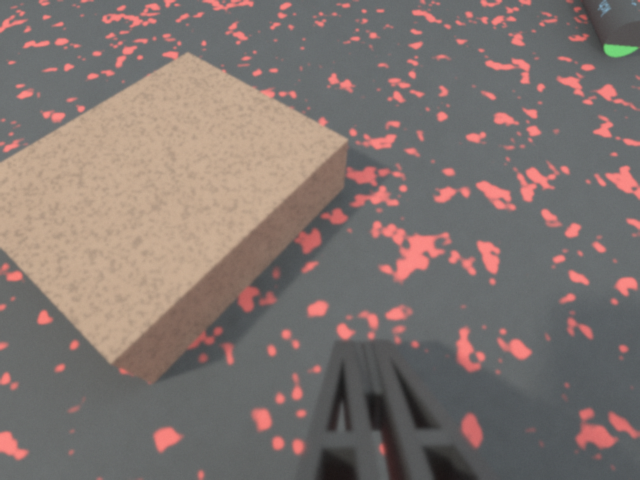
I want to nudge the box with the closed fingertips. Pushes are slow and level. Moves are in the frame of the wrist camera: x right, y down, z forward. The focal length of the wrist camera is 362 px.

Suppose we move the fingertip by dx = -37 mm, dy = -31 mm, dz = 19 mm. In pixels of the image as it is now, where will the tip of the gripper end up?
(219, 223)

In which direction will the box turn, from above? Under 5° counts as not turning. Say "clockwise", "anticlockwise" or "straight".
straight
